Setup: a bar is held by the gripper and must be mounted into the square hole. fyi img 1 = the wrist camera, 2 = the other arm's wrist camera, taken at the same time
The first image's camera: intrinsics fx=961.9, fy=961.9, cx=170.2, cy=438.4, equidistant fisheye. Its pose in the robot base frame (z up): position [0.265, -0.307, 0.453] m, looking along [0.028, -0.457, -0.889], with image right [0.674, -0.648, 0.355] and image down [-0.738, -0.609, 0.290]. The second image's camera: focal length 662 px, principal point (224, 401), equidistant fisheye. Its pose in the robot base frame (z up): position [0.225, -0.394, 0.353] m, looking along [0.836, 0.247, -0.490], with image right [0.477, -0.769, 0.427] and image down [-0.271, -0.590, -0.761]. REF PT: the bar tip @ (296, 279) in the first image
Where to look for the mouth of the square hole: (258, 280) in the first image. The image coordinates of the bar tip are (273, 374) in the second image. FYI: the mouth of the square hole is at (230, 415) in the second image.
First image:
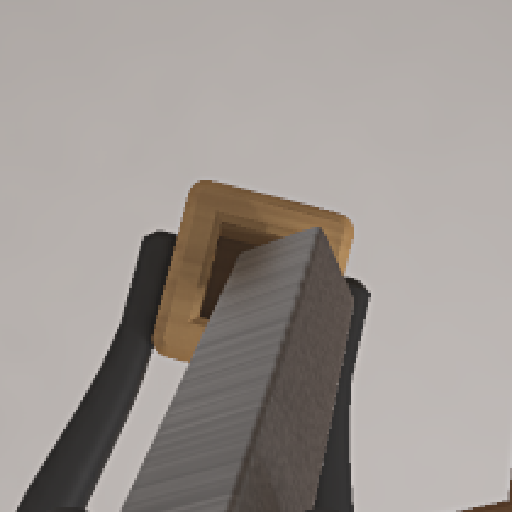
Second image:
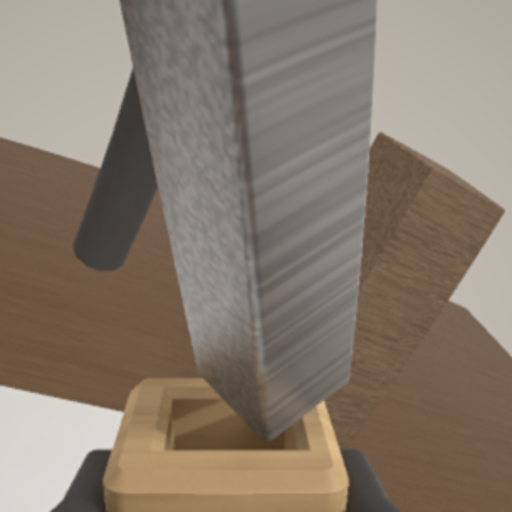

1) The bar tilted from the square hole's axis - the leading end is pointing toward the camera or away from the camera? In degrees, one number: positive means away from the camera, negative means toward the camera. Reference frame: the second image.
+32.7
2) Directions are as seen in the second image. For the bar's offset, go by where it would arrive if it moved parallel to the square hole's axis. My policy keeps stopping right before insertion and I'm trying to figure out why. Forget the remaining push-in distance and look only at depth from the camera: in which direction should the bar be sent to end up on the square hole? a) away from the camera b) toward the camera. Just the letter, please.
b
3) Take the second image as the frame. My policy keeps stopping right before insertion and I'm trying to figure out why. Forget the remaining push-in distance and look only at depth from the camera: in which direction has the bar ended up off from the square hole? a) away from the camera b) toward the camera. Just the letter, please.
a
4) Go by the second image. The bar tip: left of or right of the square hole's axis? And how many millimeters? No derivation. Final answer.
Right, 5.7 mm
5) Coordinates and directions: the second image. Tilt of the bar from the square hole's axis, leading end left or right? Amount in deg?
Right, 3.9 deg
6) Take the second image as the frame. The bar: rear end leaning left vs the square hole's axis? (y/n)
Yes
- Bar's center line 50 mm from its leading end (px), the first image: (239, 454)
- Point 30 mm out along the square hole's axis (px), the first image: (271, 260)
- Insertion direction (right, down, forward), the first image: [0.03, -0.07, 1.00]
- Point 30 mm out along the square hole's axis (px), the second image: (230, 190)
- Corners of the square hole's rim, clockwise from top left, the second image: (172, 390), (287, 390), (298, 445), (162, 445)
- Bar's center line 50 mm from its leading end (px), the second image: (247, 13)
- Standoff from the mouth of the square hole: 5.6 mm
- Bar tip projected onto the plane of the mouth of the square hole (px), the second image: (272, 412)
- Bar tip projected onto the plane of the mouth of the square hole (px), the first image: (293, 282)
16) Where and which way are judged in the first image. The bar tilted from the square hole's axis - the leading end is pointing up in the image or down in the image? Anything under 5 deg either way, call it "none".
Up
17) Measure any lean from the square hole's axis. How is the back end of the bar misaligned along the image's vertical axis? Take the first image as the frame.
Tilted down
